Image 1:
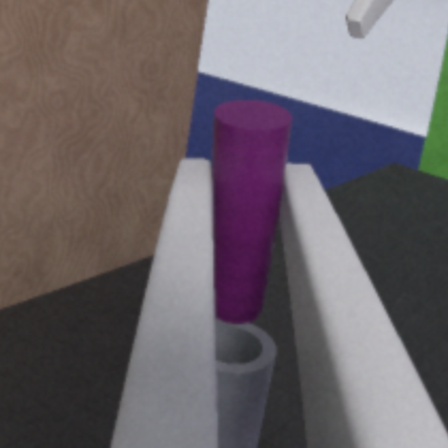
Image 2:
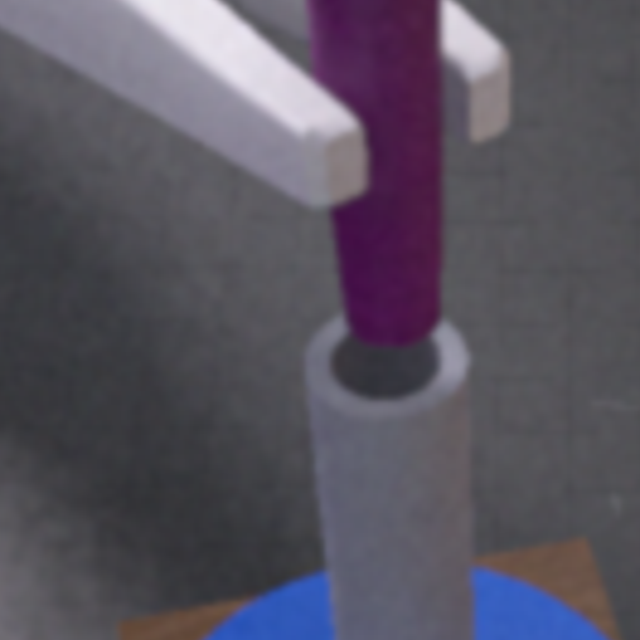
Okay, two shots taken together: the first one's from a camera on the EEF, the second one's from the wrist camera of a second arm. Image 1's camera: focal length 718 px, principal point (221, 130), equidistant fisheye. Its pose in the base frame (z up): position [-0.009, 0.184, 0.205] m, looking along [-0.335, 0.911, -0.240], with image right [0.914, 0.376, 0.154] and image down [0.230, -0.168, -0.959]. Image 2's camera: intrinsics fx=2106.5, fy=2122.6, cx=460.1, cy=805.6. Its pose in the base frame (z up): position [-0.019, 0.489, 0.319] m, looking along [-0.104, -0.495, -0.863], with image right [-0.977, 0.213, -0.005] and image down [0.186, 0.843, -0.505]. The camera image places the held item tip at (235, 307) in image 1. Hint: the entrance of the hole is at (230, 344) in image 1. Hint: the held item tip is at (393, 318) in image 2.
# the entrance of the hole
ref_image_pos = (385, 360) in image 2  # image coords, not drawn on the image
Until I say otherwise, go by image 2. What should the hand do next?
Swing the held item's tail end 5.7 degrees nearer to the camera, pivoting on its tip. Move the held item 1.2 mm to the left and 1.9 mm further from the camera. Then slide it straight in.
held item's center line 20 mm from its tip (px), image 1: (243, 228)
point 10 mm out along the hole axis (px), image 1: (236, 306)
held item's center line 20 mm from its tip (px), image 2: (384, 167)
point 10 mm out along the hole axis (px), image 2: (381, 296)
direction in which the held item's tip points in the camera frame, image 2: [0.03, 0.66, 0.75]
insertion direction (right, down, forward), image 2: [0.02, 0.58, 0.82]
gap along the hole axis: 8.3 mm
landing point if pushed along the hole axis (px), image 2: (396, 371)
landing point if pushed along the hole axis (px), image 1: (230, 338)
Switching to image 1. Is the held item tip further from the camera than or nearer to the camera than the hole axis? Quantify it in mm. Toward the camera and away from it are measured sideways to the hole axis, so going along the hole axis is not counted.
2.3 mm further
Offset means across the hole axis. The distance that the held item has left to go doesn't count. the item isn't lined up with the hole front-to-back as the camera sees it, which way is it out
back, away from the camera
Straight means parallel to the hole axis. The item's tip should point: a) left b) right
a
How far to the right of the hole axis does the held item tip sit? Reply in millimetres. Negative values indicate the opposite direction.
-0.2
